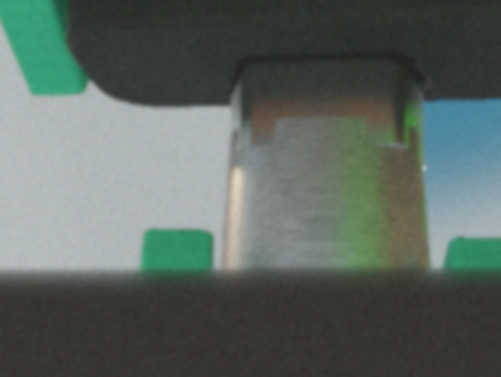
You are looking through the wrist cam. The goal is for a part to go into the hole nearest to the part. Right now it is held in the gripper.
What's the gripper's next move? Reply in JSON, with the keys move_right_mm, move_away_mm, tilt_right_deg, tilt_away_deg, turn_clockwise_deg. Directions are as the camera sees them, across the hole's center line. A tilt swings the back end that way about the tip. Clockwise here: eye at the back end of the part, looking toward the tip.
{"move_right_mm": 0.2, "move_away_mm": 0.0, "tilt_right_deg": 0, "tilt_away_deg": 0, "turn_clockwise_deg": 0}
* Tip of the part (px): (323, 77)
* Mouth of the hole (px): (325, 75)

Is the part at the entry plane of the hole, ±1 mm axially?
Yes
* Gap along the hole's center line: 0 mm
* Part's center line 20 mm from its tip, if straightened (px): (324, 241)
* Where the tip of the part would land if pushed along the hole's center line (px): (323, 75)
